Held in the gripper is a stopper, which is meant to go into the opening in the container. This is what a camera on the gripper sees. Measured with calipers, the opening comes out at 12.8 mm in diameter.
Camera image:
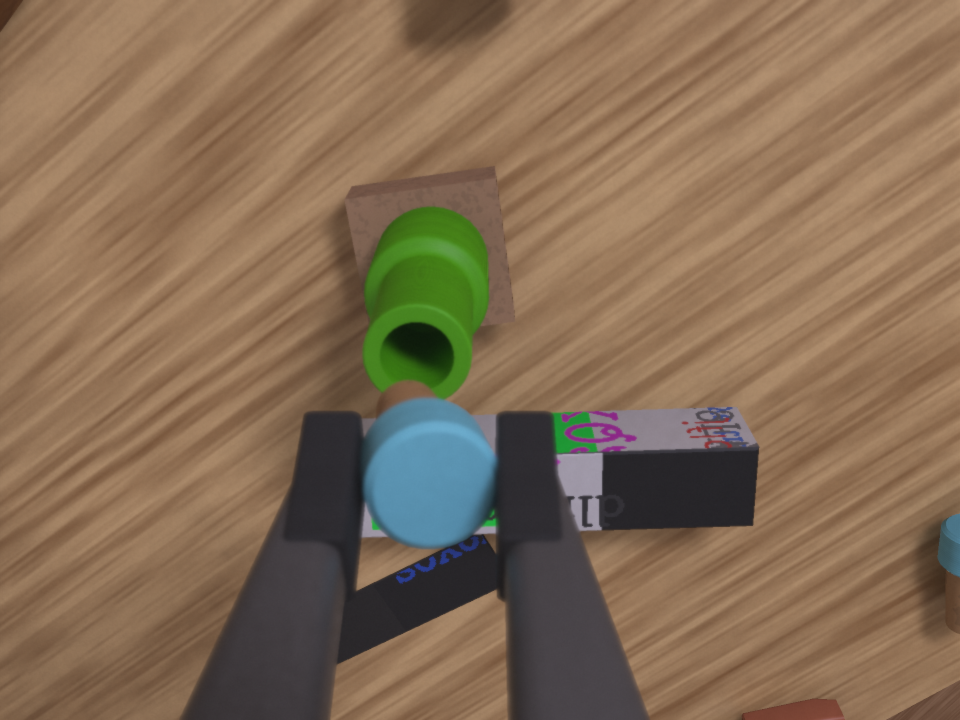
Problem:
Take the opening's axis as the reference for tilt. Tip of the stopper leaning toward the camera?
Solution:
No

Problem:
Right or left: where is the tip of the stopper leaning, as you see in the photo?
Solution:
left
